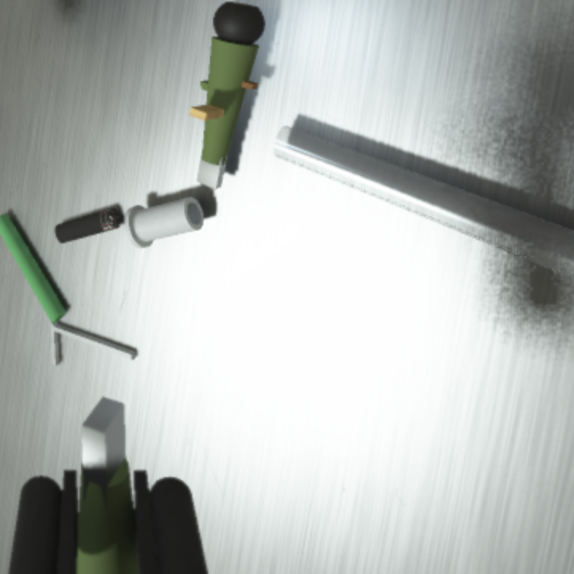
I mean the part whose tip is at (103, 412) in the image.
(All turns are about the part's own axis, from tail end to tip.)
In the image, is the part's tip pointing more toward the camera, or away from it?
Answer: toward
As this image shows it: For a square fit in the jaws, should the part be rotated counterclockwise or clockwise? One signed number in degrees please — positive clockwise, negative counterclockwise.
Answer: -26.3
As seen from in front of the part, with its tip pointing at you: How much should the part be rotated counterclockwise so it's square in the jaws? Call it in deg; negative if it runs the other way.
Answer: 26.3
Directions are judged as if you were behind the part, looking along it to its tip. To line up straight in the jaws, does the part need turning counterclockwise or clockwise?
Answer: clockwise
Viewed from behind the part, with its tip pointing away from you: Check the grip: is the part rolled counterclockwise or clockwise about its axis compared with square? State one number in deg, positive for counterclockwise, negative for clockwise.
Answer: 26.3
